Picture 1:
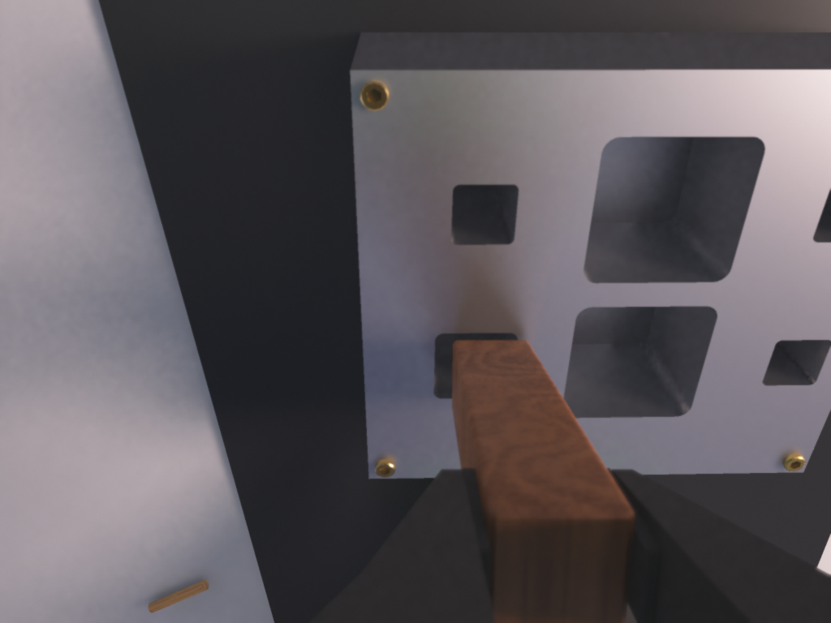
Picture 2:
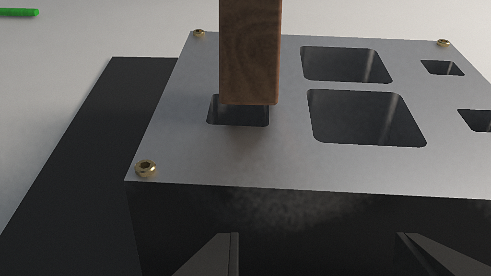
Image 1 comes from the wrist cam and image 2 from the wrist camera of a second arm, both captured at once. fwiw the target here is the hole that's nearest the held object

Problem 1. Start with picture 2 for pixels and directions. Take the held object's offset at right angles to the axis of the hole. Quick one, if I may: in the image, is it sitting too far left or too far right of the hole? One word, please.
right

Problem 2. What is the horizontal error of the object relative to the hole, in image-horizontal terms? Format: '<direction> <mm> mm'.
right 4.0 mm

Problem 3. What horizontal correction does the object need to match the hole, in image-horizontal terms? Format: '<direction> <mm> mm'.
left 4.0 mm

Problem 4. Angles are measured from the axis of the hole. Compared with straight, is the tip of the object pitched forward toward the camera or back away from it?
The tip is pitched forward toward the camera.
